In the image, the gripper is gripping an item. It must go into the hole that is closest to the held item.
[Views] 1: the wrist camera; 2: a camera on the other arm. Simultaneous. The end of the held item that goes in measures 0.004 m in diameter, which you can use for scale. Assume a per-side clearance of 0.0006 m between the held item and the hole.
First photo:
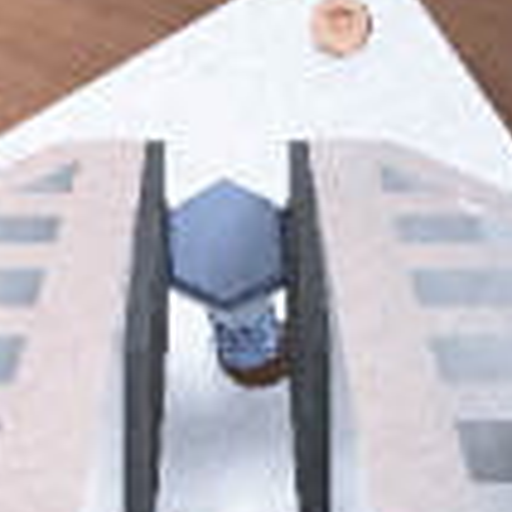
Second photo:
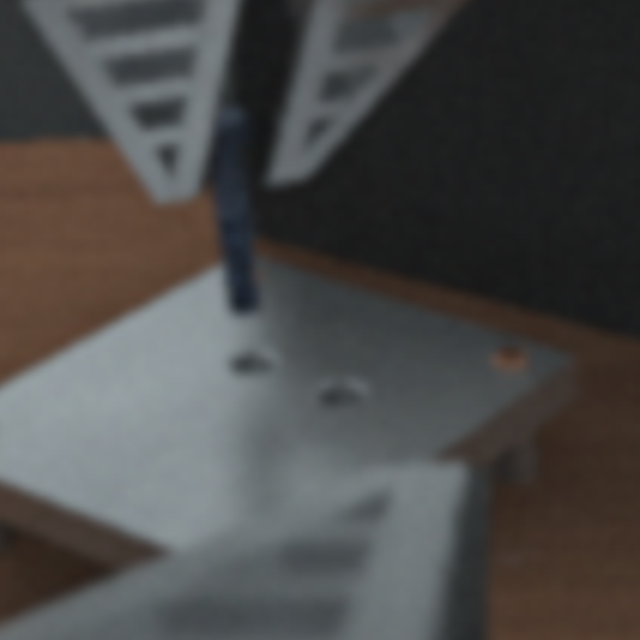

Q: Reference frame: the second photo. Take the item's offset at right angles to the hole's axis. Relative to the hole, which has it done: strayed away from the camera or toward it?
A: toward
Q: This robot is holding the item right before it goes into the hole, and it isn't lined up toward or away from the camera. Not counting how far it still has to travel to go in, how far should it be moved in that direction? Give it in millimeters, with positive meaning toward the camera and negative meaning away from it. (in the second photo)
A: -0.9 mm
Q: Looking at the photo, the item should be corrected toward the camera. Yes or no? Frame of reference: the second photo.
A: No
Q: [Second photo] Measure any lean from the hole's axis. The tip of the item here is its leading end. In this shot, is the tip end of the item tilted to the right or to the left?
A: It's tilted to the right.
